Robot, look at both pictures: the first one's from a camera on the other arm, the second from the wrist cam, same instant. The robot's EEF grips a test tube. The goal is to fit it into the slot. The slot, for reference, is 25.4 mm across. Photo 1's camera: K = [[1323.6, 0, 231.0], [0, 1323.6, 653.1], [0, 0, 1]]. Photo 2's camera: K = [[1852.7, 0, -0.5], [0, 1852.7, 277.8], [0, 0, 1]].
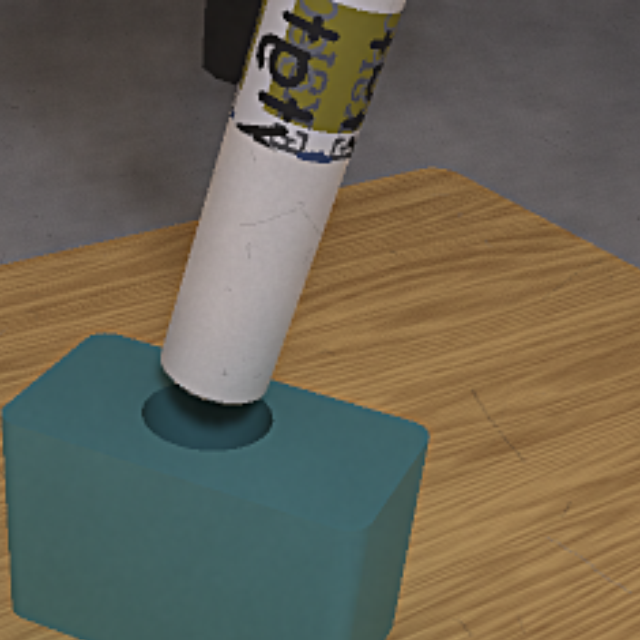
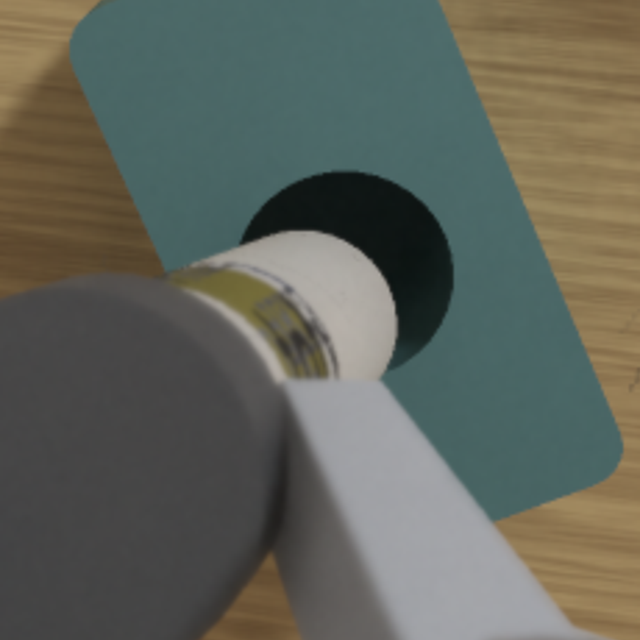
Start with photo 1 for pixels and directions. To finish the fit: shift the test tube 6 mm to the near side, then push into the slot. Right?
No. Swing the test tube's rear end 13° left, pivoting on its leading end. Then make that move, and push it straight in.
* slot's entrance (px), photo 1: (207, 414)
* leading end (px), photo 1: (212, 375)
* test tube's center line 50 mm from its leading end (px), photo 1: (293, 126)
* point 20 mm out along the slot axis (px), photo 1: (213, 320)
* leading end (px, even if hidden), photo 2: (302, 323)
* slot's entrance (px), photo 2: (342, 277)
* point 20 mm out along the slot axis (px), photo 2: (347, 322)
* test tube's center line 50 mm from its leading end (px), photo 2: (216, 382)
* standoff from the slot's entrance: 5 mm
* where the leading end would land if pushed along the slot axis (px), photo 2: (302, 311)
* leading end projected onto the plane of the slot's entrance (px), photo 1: (211, 398)
